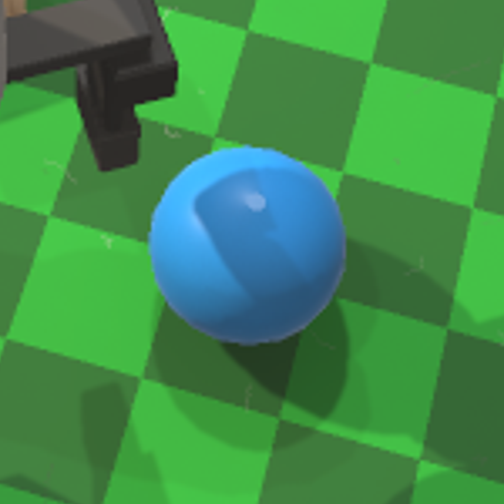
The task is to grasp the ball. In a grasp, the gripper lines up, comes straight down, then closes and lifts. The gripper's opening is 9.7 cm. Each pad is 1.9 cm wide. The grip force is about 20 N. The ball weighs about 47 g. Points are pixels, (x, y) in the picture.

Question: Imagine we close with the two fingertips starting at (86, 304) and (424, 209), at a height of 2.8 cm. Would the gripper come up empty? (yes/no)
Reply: no
